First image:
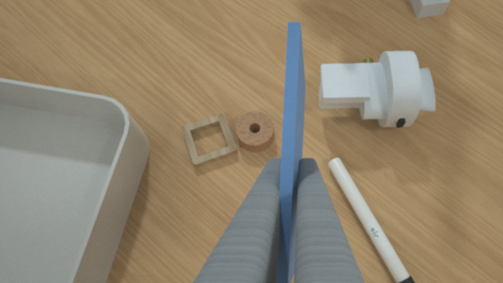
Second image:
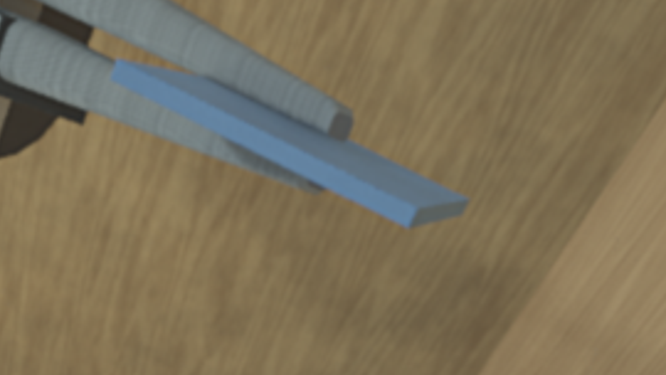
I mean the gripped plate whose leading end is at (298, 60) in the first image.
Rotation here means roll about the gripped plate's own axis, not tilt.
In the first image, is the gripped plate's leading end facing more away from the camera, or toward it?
away
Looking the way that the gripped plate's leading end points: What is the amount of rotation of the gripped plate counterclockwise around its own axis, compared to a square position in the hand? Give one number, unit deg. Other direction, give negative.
+2
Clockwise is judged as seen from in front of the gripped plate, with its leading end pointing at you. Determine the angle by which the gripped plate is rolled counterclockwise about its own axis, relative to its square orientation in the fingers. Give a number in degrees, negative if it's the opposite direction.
-2
